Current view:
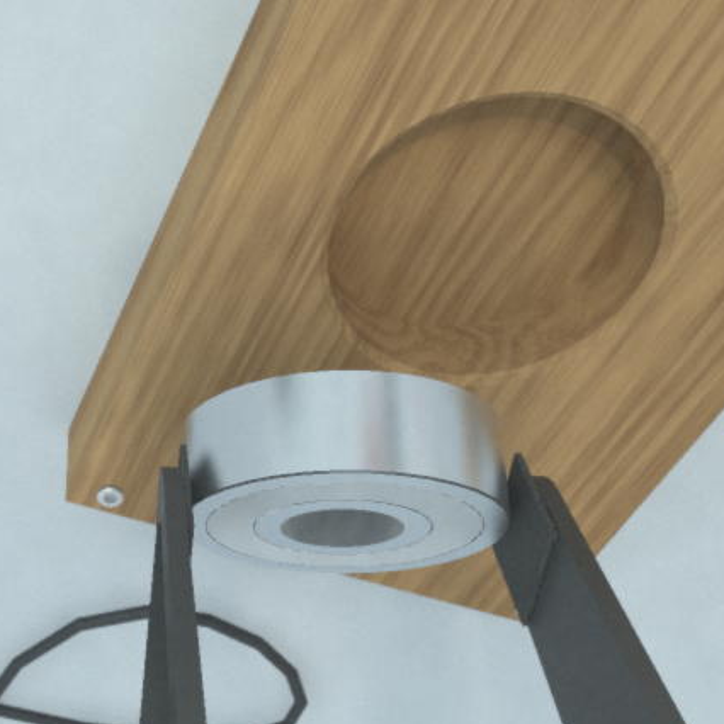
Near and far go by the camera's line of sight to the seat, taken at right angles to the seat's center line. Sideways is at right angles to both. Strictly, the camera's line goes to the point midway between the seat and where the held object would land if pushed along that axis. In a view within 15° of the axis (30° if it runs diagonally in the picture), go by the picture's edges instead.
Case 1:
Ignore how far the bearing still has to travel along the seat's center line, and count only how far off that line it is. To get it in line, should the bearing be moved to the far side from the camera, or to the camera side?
To the camera side, 14 mm.
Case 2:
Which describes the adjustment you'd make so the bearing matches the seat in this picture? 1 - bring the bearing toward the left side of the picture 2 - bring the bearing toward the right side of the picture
2
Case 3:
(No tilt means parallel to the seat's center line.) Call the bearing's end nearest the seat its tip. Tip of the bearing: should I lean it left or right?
Left.
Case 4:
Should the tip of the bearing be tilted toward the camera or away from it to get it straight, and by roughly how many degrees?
Away from the camera, 24°
